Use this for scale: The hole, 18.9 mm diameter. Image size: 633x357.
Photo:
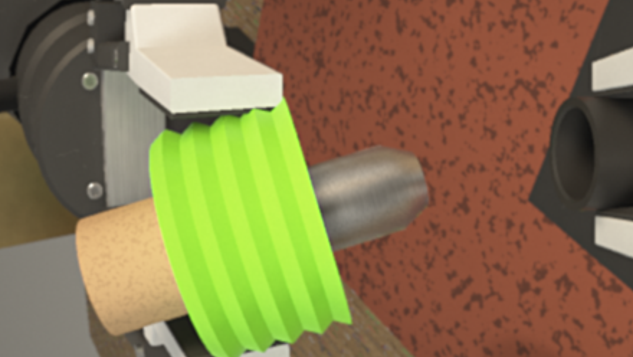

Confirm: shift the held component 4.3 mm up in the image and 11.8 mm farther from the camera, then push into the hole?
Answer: Not yet. That move goes the wrong way. Swing the held component's rear end 15 degrees up in the image and 3 degrees closer to the camera, pivoting on its tip. Shift the held component 4.3 mm up in the image and 11.8 mm closer to the camera. Then push it straight in.
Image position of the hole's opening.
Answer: (572, 154)
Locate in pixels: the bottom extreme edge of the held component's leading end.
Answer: (426, 206)
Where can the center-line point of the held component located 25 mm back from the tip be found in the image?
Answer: (302, 214)
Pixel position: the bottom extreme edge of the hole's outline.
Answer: (573, 199)
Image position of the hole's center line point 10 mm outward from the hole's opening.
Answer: (527, 155)
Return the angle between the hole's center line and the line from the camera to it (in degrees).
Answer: 64
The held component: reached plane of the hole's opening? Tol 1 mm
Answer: no
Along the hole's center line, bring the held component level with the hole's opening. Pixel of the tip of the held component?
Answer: (549, 174)
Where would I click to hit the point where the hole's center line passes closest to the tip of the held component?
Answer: (433, 156)
